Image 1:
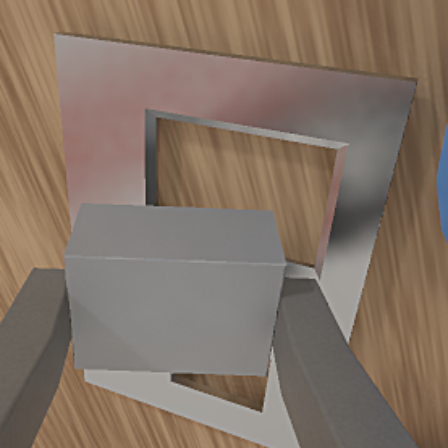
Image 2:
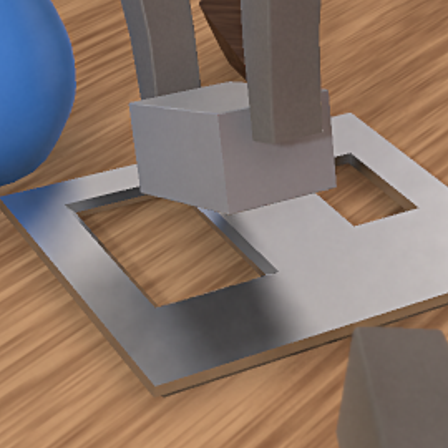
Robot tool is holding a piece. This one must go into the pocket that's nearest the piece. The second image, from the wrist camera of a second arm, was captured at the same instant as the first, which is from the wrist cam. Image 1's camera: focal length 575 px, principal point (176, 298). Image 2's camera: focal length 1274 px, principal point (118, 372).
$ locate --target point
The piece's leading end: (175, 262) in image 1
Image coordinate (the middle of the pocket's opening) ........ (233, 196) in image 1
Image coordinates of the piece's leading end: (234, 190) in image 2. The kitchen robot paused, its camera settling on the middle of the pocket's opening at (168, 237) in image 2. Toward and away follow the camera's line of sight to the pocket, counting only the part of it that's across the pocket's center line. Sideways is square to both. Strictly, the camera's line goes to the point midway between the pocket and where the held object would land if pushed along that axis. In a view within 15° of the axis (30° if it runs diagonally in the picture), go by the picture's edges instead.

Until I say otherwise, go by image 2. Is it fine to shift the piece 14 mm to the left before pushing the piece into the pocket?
Not yet. Tilt the piece's back end 13° to the right and 20° nearer to the camera, pivoting on its leading end. Then make that move, and slide it straight in.

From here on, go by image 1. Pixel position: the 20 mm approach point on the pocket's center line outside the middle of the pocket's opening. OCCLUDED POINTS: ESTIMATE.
(198, 236)

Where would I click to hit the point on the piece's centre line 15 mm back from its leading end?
(173, 302)

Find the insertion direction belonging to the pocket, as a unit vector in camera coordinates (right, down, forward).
[0.42, -0.52, 0.75]

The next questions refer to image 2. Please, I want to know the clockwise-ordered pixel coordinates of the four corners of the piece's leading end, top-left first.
(140, 193), (239, 169), (336, 187), (229, 215)

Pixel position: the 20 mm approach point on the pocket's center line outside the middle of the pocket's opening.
(175, 161)

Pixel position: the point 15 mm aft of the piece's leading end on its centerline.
(227, 122)

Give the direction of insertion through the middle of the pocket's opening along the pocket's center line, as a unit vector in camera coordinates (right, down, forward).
[-0.05, 0.76, 0.65]

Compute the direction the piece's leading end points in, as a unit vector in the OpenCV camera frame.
[0.14, 0.93, 0.33]

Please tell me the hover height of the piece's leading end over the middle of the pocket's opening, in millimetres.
14 mm

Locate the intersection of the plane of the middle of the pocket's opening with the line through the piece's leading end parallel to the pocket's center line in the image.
(227, 242)

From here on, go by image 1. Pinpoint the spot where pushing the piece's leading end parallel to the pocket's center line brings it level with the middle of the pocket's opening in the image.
(200, 234)

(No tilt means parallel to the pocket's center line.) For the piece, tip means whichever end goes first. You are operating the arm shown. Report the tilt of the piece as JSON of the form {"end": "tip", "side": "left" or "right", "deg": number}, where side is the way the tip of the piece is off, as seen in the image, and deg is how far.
{"end": "tip", "side": "left", "deg": 20}

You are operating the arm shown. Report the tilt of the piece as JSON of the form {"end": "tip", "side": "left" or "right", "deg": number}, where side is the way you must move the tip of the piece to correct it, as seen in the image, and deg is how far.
{"end": "tip", "side": "right", "deg": 20}
